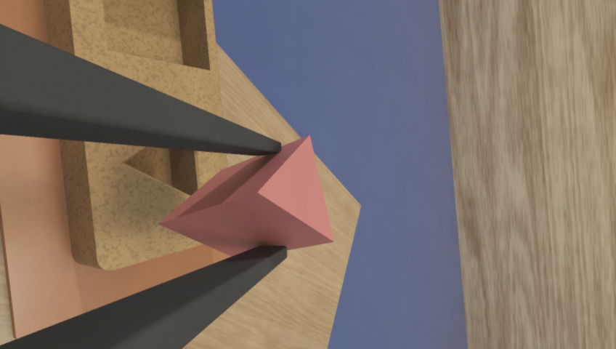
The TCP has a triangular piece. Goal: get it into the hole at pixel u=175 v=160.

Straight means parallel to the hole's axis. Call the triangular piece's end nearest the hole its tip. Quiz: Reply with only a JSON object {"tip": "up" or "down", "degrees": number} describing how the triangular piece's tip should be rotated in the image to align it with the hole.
{"tip": "up", "degrees": 12}
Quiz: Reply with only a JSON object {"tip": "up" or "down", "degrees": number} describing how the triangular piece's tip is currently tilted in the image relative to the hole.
{"tip": "down", "degrees": 12}
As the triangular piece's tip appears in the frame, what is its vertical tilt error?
Tip tilted down
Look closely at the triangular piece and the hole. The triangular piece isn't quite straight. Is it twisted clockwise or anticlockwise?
clockwise
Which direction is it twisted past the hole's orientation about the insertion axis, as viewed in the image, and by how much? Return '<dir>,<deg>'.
clockwise,4
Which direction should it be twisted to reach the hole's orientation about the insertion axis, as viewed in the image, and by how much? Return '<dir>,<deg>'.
counterclockwise,4
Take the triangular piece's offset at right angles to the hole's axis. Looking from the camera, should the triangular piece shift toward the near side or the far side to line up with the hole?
Far side
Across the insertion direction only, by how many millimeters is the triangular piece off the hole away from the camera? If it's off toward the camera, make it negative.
-4.1 mm
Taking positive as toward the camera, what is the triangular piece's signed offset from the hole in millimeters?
+4.1 mm
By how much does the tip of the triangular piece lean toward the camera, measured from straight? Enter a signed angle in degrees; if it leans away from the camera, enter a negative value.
2°
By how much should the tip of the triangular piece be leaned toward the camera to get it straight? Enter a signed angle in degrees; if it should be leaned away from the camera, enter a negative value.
-2°
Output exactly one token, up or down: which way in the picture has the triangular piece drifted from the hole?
down
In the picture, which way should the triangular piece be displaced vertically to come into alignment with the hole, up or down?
Up
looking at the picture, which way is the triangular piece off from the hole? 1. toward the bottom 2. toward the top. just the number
1
